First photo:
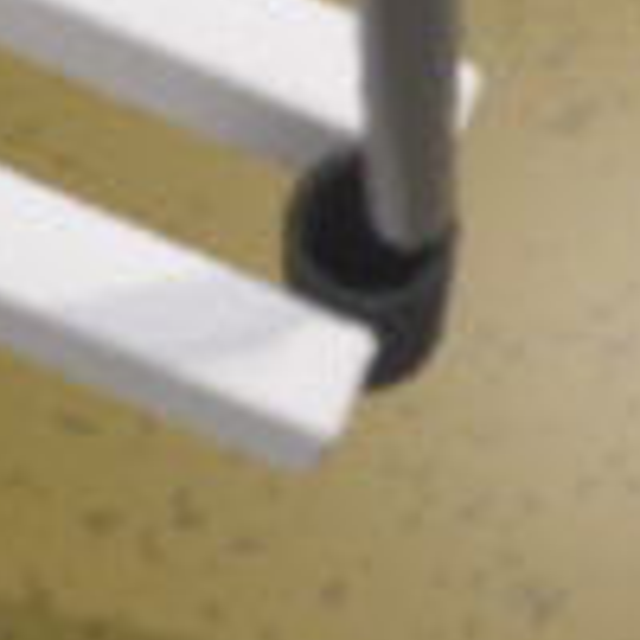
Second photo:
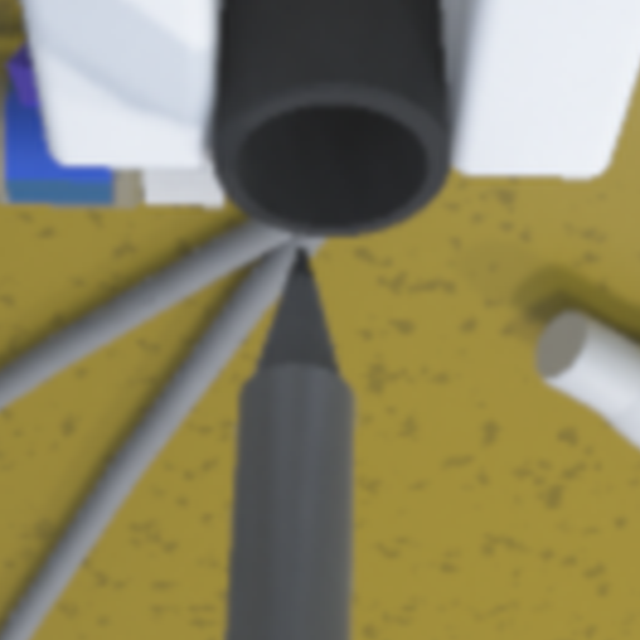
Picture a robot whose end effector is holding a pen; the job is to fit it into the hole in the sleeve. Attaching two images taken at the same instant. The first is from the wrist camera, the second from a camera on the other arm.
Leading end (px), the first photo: [412, 249]
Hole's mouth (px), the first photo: [370, 226]
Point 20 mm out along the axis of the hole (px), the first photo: [375, 154]
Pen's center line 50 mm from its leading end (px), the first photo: [408, 47]
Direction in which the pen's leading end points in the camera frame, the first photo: [0.06, 0.45, 0.89]
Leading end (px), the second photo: [301, 249]
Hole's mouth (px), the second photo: [331, 168]
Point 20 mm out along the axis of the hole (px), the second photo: [332, 395]
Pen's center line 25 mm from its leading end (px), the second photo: [291, 536]
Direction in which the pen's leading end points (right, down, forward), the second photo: [0.05, -0.76, 0.65]
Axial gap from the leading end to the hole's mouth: 3.8 mm
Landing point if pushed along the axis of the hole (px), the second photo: [302, 210]
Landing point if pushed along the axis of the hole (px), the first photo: [411, 262]
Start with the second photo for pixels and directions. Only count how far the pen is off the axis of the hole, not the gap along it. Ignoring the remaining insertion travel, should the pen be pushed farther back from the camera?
No.
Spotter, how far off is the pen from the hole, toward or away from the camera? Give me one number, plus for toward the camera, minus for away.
-5.0 mm
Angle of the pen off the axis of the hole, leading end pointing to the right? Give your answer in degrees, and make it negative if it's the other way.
1.1
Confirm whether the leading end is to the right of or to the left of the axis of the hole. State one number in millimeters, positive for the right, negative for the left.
-2.2
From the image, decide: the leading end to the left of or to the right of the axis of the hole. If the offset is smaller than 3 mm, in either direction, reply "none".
none
